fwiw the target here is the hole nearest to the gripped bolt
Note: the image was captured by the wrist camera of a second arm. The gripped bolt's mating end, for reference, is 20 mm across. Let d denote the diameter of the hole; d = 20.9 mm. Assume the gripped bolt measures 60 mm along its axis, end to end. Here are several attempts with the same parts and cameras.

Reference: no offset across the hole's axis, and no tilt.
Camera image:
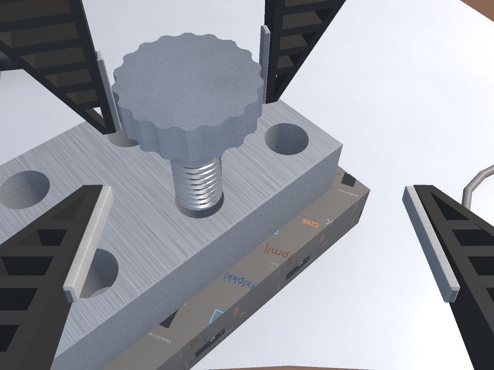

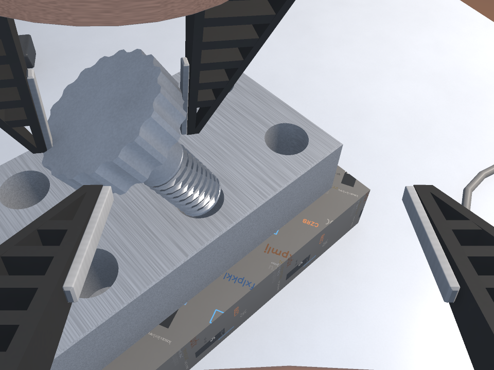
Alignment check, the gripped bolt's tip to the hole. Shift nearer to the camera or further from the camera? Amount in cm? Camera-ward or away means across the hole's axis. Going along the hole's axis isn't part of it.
0.4 cm further
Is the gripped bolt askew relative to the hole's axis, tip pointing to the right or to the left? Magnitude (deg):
29 deg right
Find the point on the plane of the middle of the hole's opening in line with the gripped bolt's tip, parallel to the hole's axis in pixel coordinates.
(202, 205)
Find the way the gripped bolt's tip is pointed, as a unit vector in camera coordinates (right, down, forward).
[0.46, 0.45, 0.77]

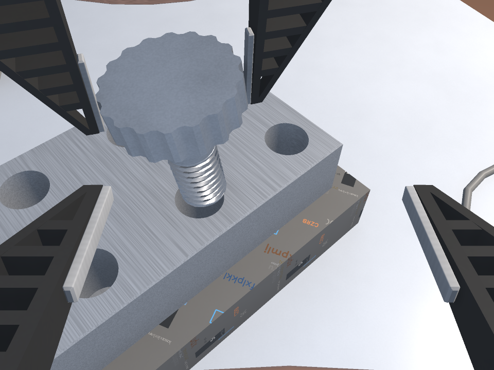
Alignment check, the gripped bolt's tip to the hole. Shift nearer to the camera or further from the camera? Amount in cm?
0.2 cm nearer
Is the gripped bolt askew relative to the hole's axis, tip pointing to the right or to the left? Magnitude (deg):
8 deg right
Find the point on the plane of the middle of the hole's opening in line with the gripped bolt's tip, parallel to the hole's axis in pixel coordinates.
(204, 194)
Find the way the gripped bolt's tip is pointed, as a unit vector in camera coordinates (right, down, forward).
[0.11, 0.59, 0.80]

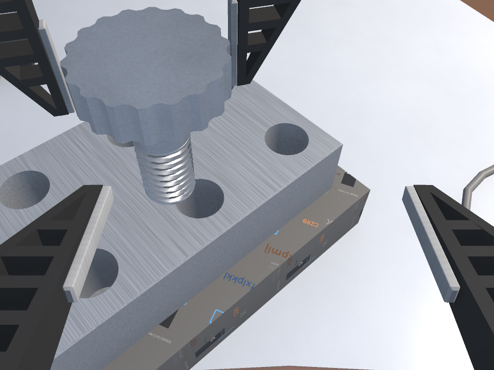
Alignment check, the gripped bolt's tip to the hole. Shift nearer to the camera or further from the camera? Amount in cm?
0.6 cm further
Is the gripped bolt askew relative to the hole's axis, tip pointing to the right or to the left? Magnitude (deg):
0 deg
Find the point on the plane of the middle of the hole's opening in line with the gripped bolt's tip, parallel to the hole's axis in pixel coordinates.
(174, 212)
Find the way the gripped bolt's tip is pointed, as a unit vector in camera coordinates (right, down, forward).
[-0.02, 0.63, 0.78]

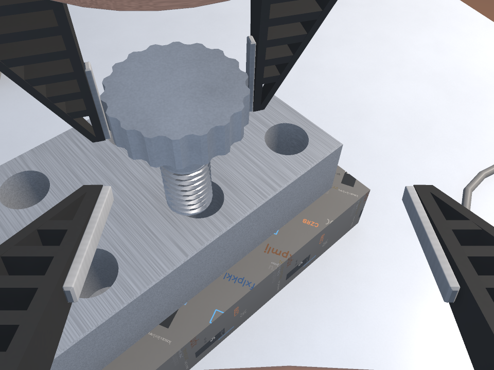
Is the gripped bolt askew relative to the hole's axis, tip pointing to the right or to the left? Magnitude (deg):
0 deg
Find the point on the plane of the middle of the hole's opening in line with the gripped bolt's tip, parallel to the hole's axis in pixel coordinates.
(189, 198)
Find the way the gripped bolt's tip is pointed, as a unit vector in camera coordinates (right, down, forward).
[-0.02, 0.62, 0.78]
